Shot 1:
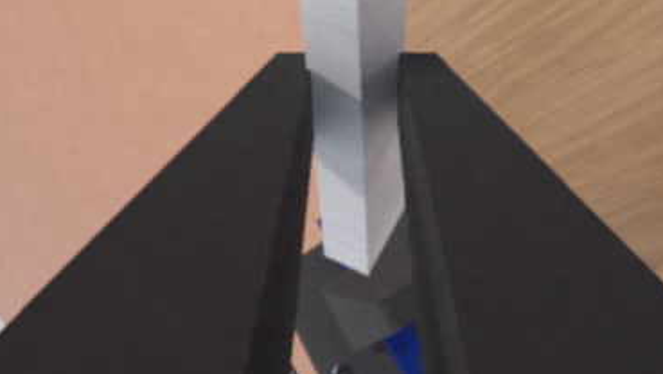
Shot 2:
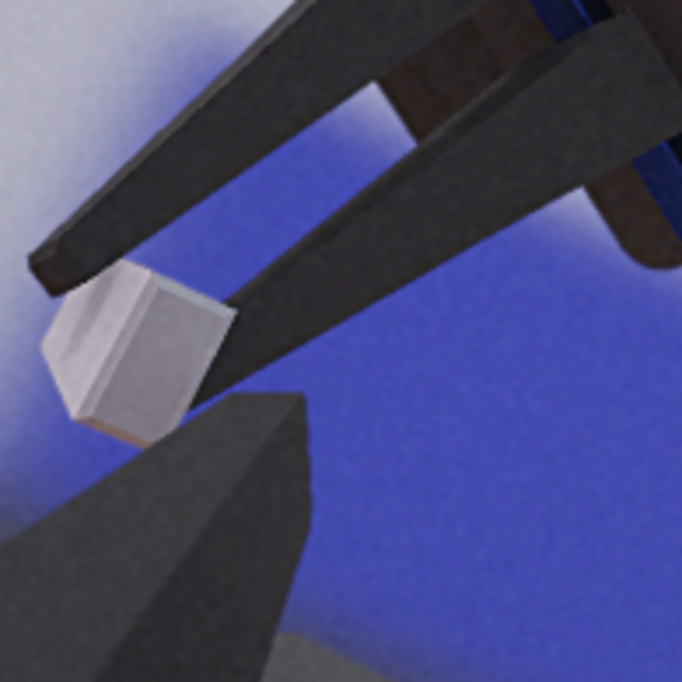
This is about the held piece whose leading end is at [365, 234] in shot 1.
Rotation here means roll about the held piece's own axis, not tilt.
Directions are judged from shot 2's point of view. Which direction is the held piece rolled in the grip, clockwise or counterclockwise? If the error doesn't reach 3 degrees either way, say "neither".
Counterclockwise
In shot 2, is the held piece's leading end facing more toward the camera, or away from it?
Toward
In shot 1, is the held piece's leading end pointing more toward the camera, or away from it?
Away
